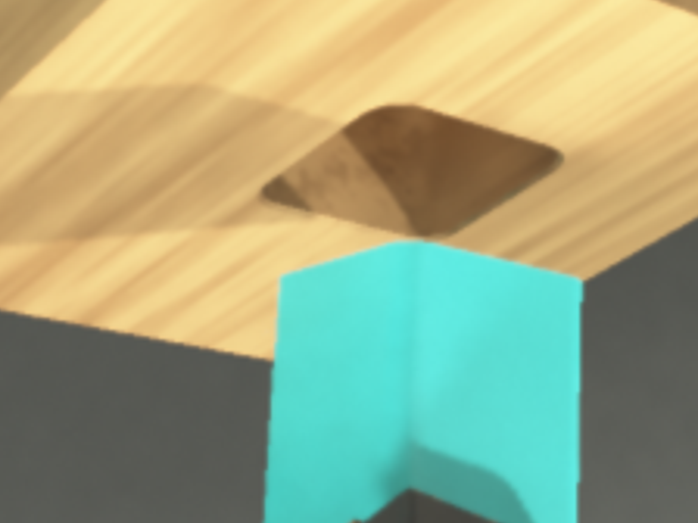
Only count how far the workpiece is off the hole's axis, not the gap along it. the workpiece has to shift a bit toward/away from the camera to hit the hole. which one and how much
away, 3 mm
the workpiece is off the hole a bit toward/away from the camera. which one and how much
toward, 3 mm
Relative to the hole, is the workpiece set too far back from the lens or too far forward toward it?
Too far forward toward the lens, 3 mm.
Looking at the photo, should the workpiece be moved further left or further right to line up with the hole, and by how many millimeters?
Further left, 1 mm
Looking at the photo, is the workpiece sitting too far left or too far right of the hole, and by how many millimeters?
Too far right, 1 mm
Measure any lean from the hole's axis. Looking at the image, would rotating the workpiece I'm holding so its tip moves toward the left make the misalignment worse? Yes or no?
No
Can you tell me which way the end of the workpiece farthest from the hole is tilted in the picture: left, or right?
Left
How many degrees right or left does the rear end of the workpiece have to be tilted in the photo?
8° right.
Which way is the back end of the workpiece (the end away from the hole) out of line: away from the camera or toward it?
Away from the camera
